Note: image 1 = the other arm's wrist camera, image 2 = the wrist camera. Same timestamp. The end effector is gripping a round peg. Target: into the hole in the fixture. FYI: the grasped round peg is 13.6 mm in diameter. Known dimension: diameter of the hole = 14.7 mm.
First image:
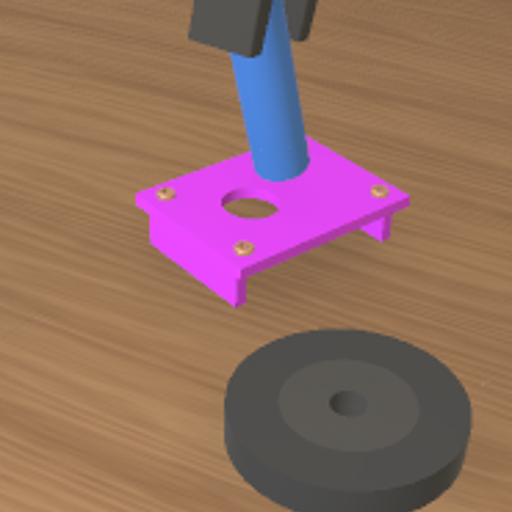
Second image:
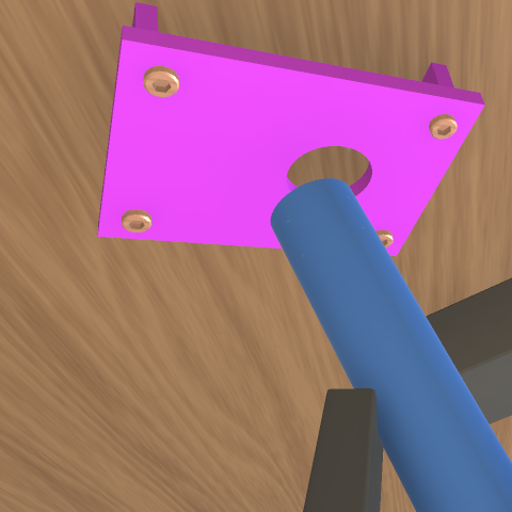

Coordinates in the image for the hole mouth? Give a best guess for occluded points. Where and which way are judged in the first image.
(251, 203)

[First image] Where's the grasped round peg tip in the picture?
(281, 162)

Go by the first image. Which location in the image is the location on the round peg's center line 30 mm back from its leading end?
(263, 63)

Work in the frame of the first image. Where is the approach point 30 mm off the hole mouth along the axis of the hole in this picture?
(256, 93)

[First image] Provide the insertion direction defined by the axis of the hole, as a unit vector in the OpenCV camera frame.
[-0.04, 0.83, 0.55]

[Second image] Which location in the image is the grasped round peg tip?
(312, 209)

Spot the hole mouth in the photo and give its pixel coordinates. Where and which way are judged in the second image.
(329, 176)

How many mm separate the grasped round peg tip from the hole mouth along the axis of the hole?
11.2 mm

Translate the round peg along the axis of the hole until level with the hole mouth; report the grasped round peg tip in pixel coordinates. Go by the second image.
(302, 157)

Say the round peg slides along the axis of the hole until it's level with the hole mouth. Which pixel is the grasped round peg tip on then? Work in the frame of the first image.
(279, 202)

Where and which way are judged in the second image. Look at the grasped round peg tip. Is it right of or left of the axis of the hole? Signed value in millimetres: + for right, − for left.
-3.8

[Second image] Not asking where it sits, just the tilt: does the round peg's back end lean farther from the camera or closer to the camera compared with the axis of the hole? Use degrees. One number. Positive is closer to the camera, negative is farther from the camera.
-5

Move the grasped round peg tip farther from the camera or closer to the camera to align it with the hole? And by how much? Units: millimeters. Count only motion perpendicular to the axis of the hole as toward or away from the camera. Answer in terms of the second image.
farther, 5.8 mm

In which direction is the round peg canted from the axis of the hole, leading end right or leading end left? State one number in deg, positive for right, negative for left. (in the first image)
11

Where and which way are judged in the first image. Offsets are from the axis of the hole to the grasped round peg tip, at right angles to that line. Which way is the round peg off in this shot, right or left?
It's off to the right.
